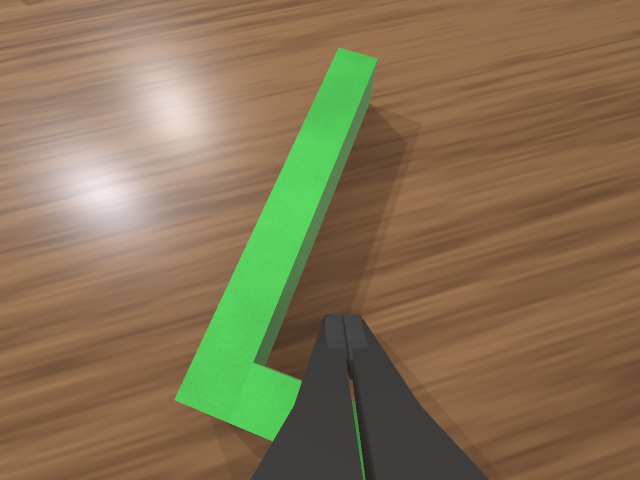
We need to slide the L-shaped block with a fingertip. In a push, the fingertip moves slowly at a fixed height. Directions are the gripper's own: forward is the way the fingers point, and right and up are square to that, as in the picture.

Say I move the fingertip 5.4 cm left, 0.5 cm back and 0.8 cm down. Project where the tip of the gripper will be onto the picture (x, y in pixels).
(209, 346)

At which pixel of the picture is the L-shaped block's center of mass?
(305, 265)

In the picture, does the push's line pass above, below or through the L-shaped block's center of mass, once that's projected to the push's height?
Below it

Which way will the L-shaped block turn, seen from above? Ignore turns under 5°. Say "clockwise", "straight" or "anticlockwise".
clockwise
